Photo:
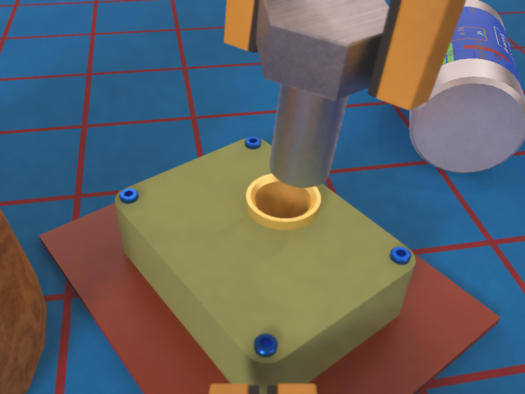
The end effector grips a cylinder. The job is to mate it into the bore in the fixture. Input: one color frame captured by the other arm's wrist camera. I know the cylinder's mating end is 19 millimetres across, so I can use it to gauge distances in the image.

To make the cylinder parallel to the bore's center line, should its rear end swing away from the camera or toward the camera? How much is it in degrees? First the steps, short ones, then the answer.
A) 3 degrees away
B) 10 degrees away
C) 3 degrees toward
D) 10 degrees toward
If it were straight, the cylinder would be seen about 53° from end-on
It's seen about 50° from end-on
Its rear end leans 53 - 50 = 3° toward the camera, so its leading end points away from the camera
Answer: A
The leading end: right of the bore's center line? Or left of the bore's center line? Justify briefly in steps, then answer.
Leading end at [299, 167], bore at [283, 195]
Gap along the axis ≈ 19.1 mm
Pushed straight in, it lands at [295, 212]
Its miss has a component of 13.1 px right
Scale that way ≈ 2.97 px/mm
Offset = 13.1 / 2.97 = 4.4 mm
Answer: Right
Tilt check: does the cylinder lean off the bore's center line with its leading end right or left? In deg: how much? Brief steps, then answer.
Leading end at [299, 167]
50 mm back along its center line: [328, 13]
If it were straight, that would be at [314, 8]
The difference has a component of 14.8 px right
At about 4.04 px/mm, that's 14.8 / 4.04 = 3.7 mm
Its rear end leans asin(3.7 / 50) = 4° that way, so its leading end points left
Answer: 4 degrees left
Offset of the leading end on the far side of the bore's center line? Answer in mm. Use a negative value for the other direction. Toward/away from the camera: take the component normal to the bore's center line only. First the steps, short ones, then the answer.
Leading end at [299, 167], bore at [283, 195]
Gap along the axis ≈ 19.1 mm
Pushed straight in, it lands at [295, 212]
Its miss has a component of 15.7 px toward the camera
Scale that way ≈ 1.95 px/mm
Offset = 15.7 / 1.95 = 8.1 mm
Answer: -8.1
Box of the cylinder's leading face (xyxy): [269, 147, 329, 187]
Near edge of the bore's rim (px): [281, 215]
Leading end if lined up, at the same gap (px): [286, 150]
